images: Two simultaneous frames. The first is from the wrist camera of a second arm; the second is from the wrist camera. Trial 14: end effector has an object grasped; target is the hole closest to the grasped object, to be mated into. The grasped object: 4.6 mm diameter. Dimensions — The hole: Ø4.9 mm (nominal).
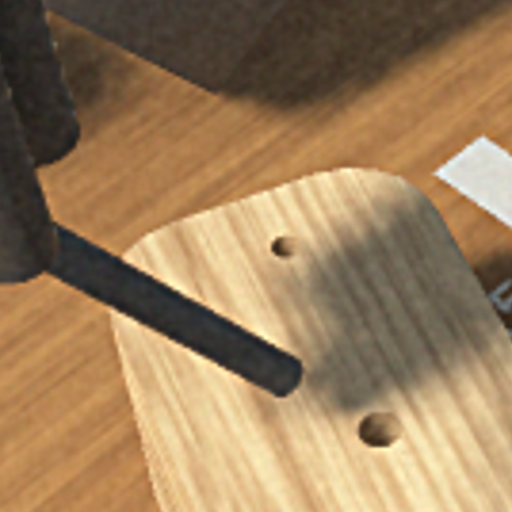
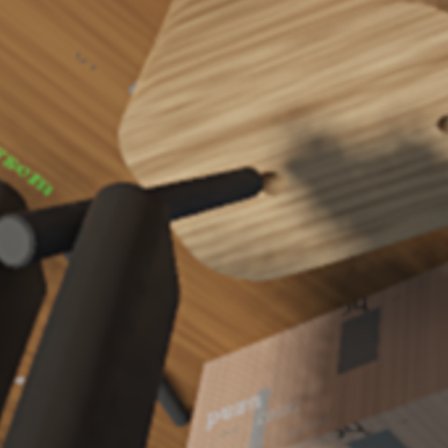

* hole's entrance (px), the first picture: (380, 429)
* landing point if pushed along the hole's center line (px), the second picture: (260, 136)
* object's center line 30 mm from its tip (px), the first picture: (85, 266)
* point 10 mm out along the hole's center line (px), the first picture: (373, 372)
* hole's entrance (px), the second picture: (272, 183)
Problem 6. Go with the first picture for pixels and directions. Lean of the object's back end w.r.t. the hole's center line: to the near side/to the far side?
near side
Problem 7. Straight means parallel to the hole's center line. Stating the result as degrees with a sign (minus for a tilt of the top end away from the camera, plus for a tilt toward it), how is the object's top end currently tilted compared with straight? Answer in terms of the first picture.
+7°
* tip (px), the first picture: (287, 377)
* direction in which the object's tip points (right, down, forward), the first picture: [0.55, 0.33, 0.76]
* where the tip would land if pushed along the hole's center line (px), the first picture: (298, 438)
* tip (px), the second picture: (249, 182)
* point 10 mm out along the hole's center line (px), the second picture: (262, 227)
